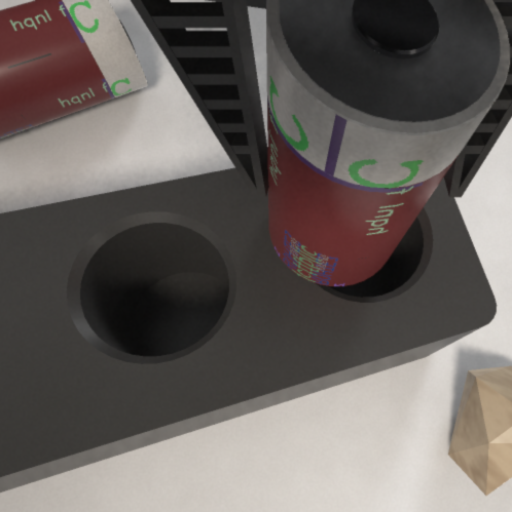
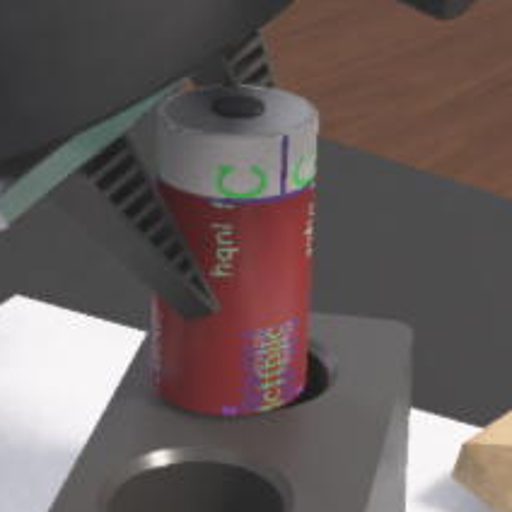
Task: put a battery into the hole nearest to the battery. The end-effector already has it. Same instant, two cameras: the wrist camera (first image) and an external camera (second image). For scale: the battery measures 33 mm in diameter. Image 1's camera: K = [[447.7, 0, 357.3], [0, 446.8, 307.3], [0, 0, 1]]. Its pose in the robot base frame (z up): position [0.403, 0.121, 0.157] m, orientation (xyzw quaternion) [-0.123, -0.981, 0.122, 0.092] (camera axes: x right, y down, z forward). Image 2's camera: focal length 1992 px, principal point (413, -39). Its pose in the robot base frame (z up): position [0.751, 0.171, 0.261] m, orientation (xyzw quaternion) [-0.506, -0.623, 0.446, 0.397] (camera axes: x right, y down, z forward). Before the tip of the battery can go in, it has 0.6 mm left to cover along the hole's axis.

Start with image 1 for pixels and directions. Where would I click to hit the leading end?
(333, 226)
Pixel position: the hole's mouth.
(363, 233)
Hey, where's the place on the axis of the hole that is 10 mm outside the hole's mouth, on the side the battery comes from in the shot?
(370, 216)
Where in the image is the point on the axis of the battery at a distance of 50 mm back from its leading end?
(375, 85)
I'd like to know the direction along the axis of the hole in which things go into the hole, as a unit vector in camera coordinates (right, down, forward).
[-0.15, 0.26, 0.95]
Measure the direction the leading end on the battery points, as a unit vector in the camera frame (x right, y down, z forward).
[-0.18, 0.26, 0.95]
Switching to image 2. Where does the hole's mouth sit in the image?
(251, 367)
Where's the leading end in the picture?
(228, 379)
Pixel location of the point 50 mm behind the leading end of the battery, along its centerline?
(236, 160)
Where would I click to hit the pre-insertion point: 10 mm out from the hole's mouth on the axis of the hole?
(252, 326)
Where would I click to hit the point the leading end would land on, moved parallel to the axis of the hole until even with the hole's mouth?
(228, 382)
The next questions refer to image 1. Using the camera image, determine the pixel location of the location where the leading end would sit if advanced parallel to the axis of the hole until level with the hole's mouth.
(333, 227)
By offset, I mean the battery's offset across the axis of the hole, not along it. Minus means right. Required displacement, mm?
-8 mm
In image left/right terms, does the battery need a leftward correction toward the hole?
No
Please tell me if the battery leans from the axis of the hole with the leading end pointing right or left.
left
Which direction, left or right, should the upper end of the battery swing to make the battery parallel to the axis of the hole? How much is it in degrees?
left, 2°
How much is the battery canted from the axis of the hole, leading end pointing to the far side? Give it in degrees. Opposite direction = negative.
-1
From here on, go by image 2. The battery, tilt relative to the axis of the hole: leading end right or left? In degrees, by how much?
left, 1°
